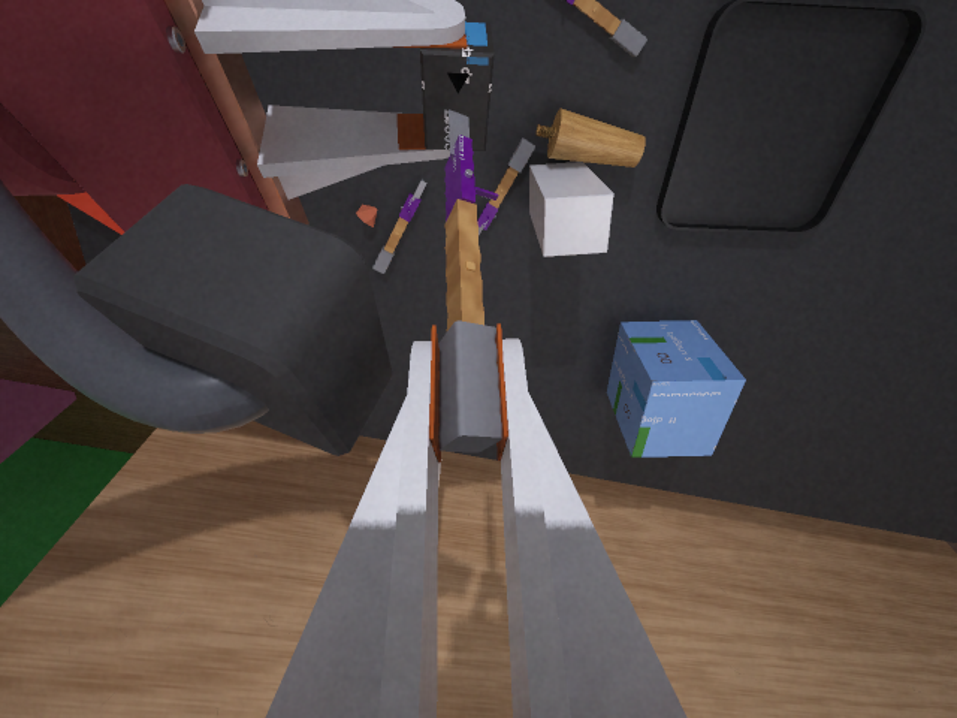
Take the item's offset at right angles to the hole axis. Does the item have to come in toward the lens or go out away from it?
in

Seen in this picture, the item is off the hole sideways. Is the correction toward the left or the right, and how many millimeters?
Toward the right, 1.0 mm

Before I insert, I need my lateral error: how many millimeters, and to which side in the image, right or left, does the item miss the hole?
1.0 mm, left

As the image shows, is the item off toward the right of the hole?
No

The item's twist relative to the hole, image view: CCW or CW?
CW
